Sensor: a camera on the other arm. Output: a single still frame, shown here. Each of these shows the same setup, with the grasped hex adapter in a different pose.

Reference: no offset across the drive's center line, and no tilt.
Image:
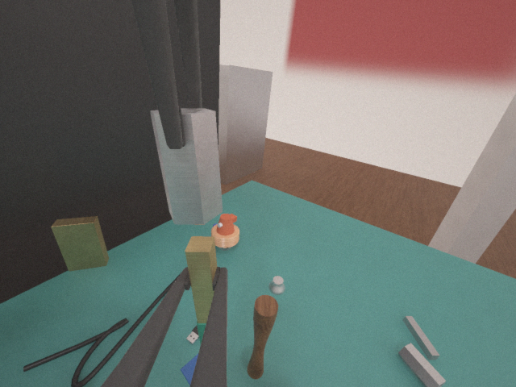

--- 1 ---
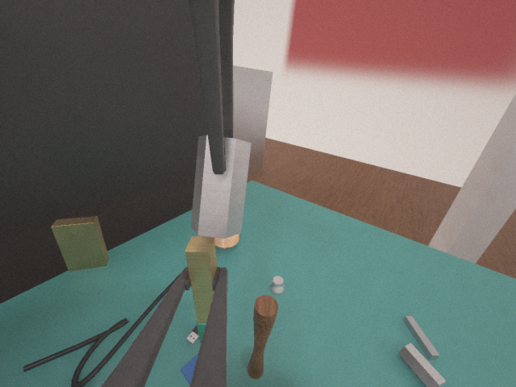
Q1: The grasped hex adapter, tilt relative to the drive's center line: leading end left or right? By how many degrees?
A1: left, 11°

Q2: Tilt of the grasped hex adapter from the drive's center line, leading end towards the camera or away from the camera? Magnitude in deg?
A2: towards, 16°

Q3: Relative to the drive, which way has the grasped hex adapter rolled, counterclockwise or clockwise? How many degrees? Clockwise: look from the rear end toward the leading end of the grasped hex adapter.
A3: 0°

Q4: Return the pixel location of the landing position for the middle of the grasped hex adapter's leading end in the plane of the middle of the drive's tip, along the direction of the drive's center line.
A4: (216, 241)

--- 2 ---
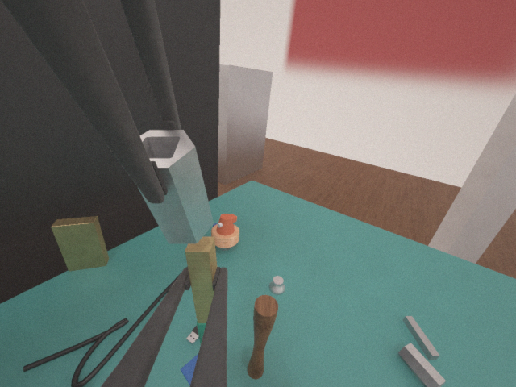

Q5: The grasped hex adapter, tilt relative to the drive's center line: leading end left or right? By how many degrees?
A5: right, 7°

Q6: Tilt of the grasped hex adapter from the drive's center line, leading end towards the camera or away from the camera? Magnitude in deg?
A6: away, 20°

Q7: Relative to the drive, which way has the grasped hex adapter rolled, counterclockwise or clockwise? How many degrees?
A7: counterclockwise, 2°

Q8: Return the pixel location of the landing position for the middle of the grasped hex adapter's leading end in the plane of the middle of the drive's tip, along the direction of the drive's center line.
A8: (190, 243)

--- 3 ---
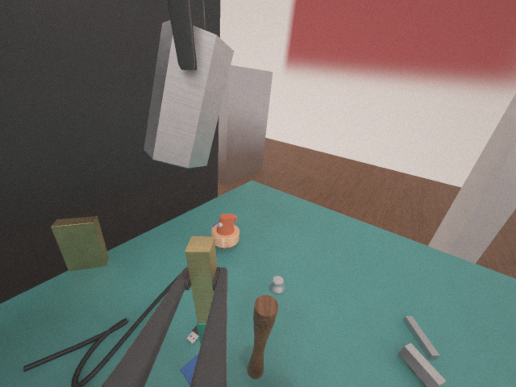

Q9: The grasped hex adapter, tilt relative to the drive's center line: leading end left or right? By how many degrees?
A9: left, 18°

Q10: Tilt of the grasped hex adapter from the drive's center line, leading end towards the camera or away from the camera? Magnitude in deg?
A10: towards, 2°

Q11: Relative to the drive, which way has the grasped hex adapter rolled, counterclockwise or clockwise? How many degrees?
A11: counterclockwise, 9°

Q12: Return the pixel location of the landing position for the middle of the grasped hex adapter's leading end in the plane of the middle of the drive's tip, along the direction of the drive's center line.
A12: (190, 245)

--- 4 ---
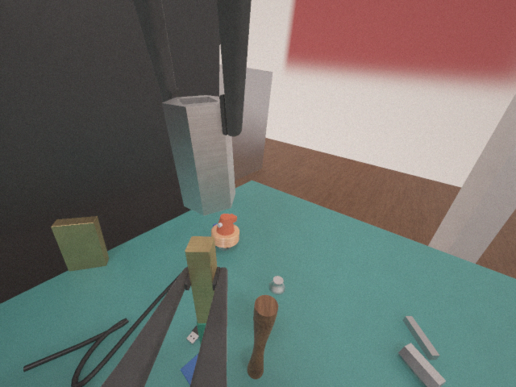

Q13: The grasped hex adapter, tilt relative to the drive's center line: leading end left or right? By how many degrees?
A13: right, 2°

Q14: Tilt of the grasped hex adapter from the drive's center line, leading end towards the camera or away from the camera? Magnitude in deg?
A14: away, 6°

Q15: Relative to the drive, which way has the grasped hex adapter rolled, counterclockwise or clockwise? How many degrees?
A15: counterclockwise, 27°

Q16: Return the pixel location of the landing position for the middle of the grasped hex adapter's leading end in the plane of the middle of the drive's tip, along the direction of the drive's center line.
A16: (214, 238)
